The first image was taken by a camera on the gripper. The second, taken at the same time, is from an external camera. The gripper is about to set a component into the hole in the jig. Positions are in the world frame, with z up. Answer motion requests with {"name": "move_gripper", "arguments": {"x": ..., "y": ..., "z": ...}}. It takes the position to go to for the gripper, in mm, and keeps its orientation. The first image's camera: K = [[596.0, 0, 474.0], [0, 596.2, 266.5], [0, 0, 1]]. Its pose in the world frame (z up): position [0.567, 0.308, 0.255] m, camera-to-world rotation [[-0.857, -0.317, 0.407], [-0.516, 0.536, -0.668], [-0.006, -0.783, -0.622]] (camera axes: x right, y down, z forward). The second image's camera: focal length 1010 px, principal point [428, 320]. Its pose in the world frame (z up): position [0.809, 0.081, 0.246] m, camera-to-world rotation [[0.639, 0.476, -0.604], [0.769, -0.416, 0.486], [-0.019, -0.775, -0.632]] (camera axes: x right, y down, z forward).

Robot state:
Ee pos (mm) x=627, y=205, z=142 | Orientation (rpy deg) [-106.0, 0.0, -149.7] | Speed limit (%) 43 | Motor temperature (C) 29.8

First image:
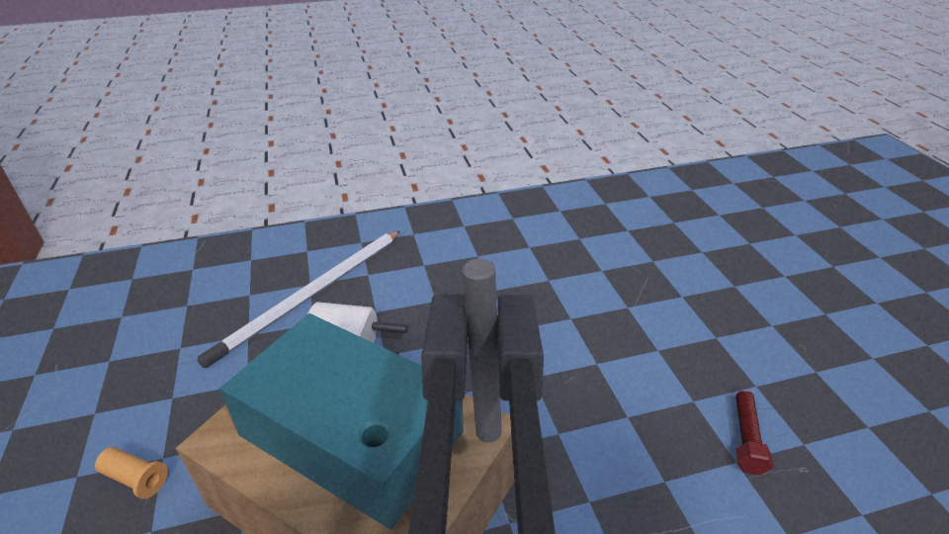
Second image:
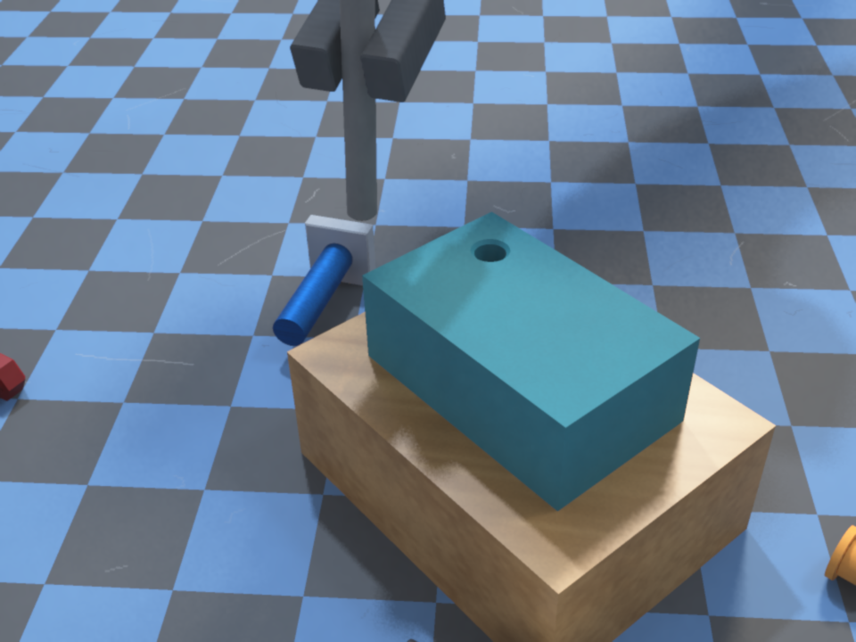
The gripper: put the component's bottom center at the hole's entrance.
{"name": "move_gripper", "arguments": {"x": 659, "y": 222, "z": 139}}
